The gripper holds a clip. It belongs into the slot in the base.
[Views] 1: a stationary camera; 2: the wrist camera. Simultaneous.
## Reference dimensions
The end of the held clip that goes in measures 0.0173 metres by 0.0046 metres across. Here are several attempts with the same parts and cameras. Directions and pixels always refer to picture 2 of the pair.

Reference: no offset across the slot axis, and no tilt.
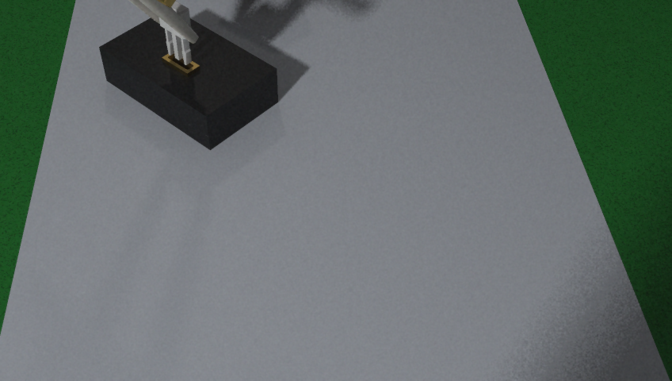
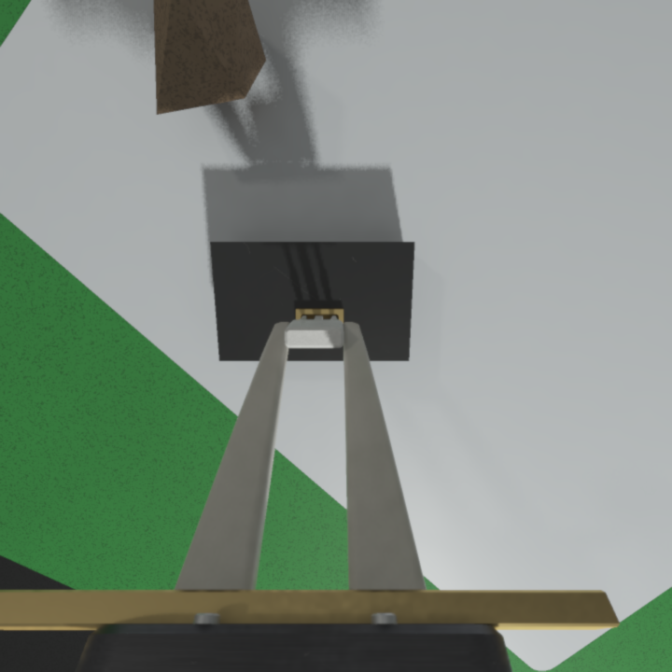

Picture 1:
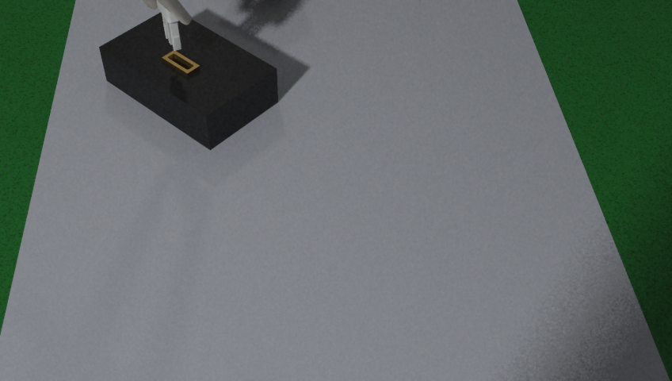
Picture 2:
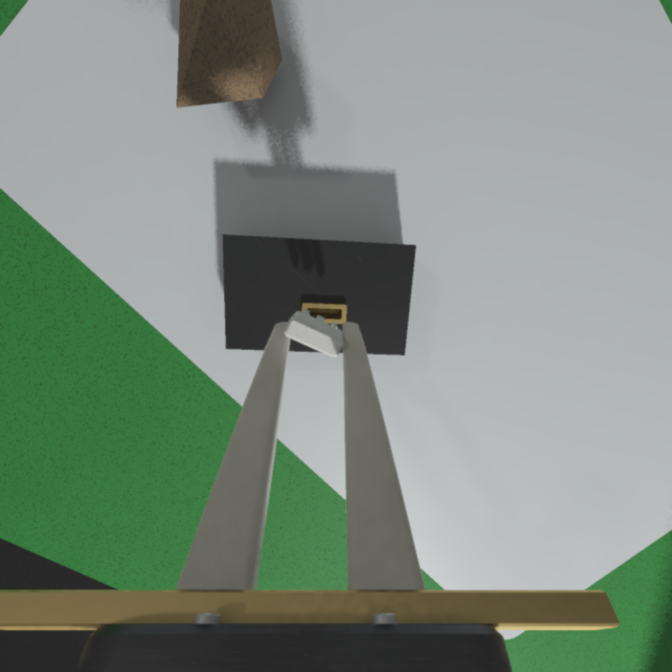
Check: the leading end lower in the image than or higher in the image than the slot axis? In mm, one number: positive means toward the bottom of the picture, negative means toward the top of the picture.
1

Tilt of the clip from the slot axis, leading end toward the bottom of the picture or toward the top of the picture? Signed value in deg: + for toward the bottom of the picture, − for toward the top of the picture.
2

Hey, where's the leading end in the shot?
[319, 320]

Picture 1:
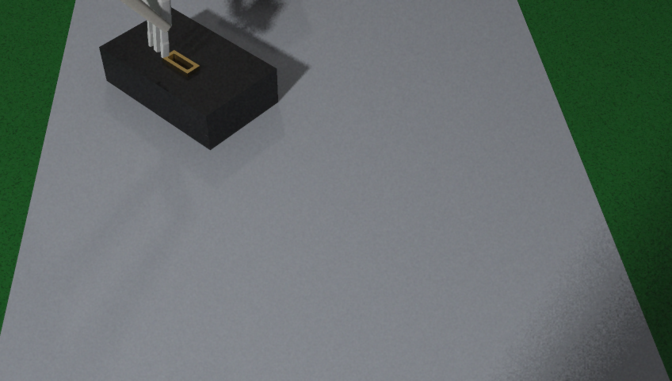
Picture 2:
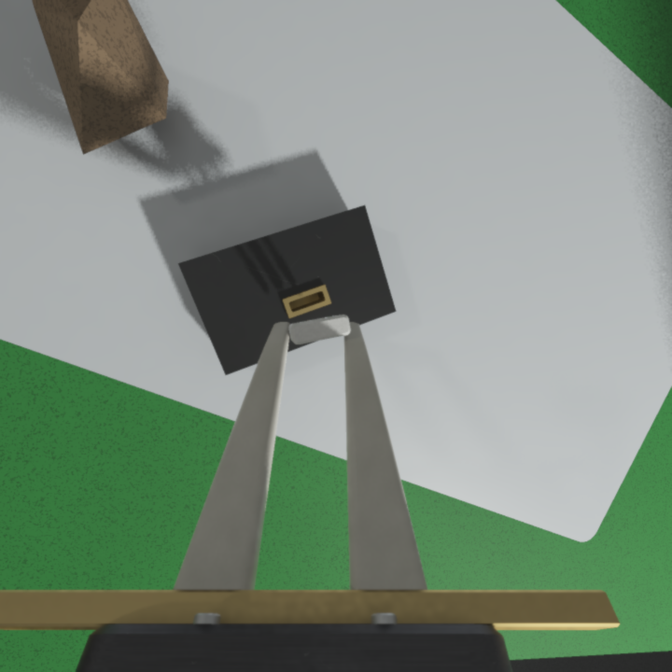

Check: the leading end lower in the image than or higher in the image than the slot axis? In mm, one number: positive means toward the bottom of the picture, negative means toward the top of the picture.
12

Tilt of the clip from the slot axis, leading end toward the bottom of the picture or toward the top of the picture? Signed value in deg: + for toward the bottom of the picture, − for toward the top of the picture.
6

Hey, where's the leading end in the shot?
[310, 328]

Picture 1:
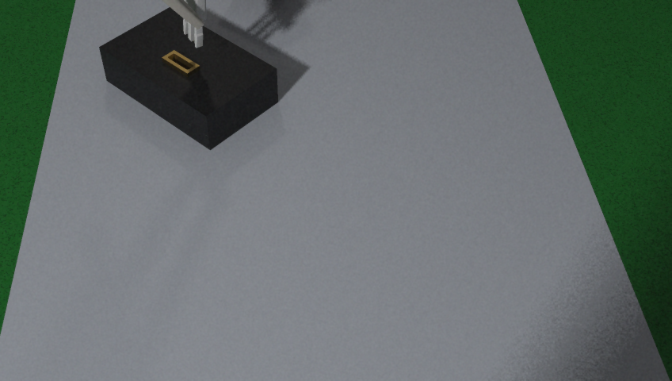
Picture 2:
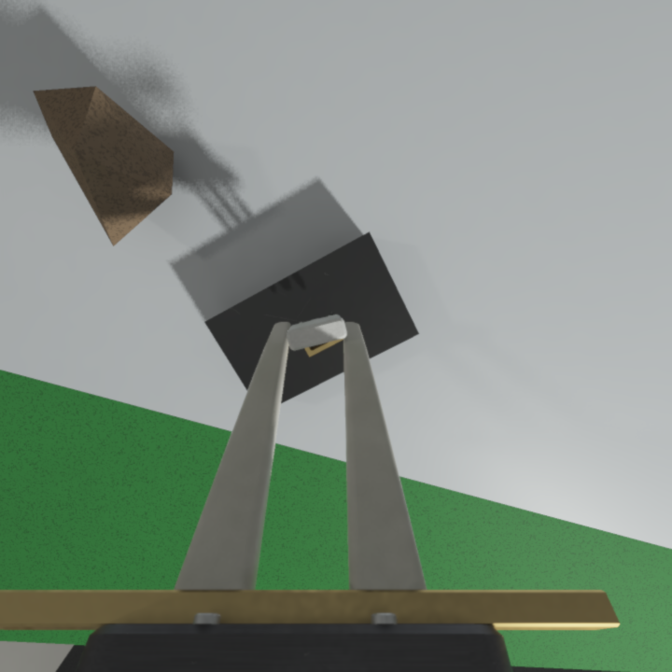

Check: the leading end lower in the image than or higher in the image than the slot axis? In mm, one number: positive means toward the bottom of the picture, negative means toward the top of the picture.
-10

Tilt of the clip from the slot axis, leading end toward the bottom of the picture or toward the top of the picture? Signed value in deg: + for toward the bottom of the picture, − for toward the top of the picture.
4

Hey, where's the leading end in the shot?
[316, 323]

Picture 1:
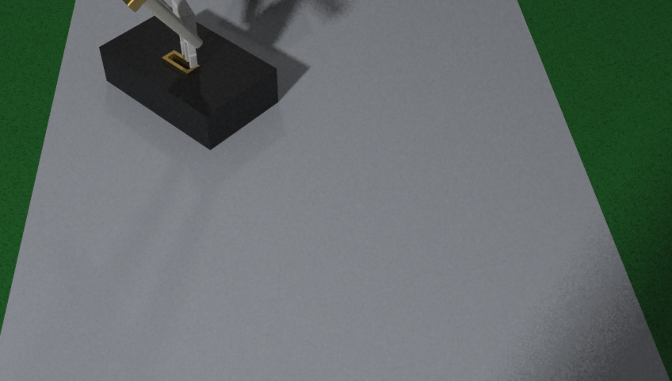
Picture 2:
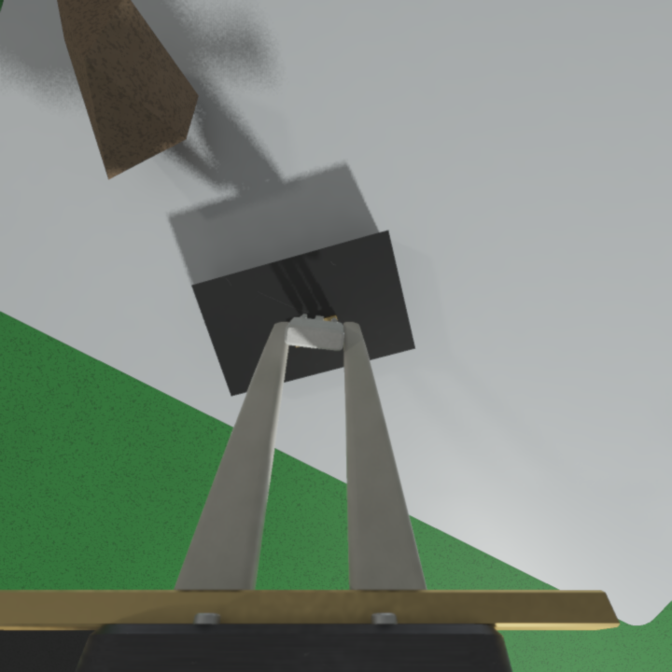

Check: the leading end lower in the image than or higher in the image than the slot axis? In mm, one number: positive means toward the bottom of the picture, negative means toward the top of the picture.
-5

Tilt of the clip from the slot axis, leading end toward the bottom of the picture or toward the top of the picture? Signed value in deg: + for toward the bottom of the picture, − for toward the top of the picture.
0

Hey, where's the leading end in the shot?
[319, 320]
